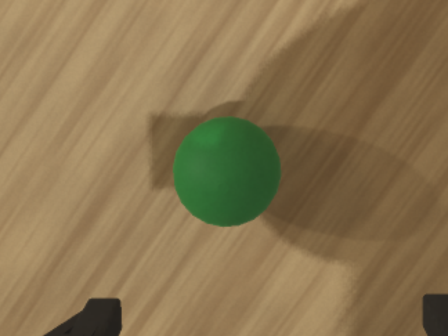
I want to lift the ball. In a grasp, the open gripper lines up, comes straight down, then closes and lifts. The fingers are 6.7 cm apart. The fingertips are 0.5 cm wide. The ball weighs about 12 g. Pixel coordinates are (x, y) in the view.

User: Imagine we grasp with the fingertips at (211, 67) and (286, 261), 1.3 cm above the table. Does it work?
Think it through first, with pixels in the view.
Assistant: Way in: clear.
The fingers overlap it by 2.0 cm from their tips.
Width at the pads: 3.2 cm
Once gripped, the pads press on it about 20° from head-on.
Weight: about 12 g
Center of mass: (227, 170), 0.7 cm horizontally from the middle of where it's gripped
The pads can hold that.
Answer: Yes.
